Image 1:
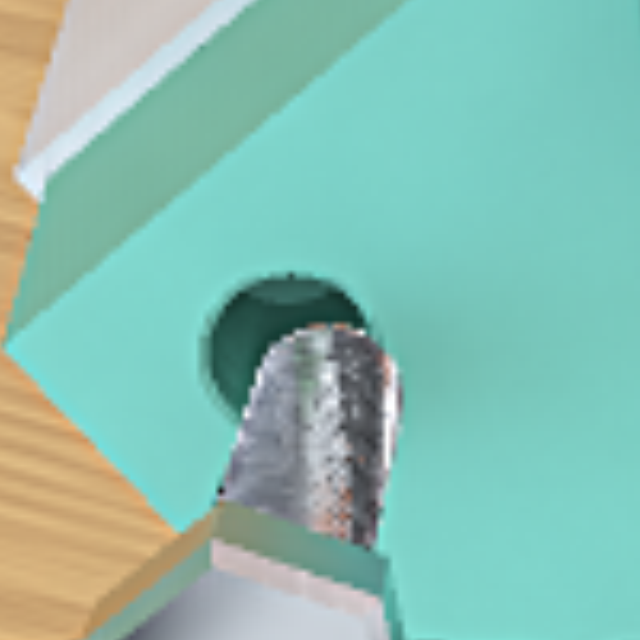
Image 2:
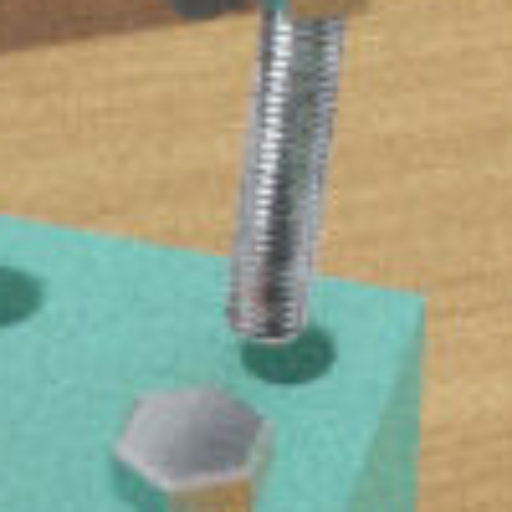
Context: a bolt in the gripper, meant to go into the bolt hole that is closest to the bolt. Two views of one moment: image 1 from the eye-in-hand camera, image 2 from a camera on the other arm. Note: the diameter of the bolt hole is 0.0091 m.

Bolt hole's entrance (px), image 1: [290, 356]
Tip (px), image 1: [331, 391]
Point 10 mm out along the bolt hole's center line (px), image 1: [292, 412]
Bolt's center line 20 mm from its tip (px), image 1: [297, 514]
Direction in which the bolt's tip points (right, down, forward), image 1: [0.10, -0.29, 0.95]
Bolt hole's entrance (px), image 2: [287, 349]
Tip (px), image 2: [265, 320]
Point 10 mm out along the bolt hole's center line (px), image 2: [289, 269]
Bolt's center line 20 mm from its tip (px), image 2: [286, 147]
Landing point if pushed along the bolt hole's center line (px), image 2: [265, 353]
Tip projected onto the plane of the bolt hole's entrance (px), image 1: [329, 369]

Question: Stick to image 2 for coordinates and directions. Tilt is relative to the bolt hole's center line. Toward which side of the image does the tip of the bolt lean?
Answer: Left

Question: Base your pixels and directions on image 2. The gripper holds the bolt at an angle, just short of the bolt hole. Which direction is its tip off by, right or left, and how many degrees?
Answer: Left, 5 degrees

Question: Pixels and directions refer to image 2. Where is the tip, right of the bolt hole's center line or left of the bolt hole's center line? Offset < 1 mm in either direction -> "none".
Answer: Left

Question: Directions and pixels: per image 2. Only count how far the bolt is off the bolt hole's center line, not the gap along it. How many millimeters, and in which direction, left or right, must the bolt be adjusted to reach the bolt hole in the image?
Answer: 2.1 mm, right

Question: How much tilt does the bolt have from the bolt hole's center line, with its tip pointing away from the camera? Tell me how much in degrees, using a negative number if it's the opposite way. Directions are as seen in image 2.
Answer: -3
